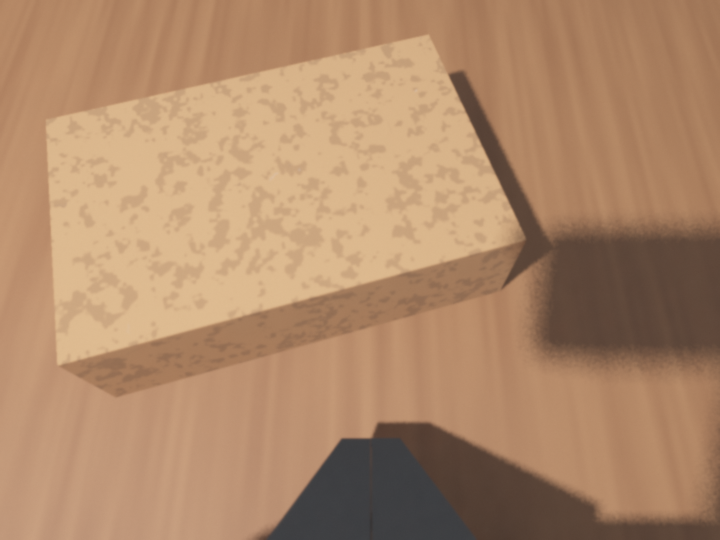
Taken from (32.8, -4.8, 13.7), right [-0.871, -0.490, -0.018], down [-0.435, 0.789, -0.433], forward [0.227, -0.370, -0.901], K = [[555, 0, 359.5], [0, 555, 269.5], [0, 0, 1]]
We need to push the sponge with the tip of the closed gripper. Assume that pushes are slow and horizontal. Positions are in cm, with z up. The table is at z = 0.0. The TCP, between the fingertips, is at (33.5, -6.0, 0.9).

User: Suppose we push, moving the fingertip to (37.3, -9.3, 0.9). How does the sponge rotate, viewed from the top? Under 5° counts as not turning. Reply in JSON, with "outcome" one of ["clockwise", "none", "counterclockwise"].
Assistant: {"outcome": "none"}
